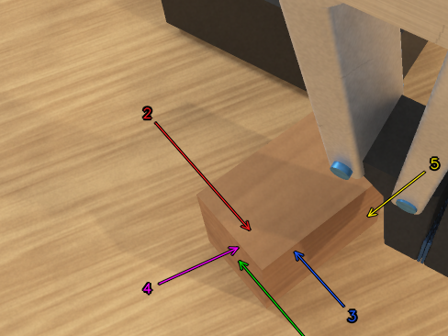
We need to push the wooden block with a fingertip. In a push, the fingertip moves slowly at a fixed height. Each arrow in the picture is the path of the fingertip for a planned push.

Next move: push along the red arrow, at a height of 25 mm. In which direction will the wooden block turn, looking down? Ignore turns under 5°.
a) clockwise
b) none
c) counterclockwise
c
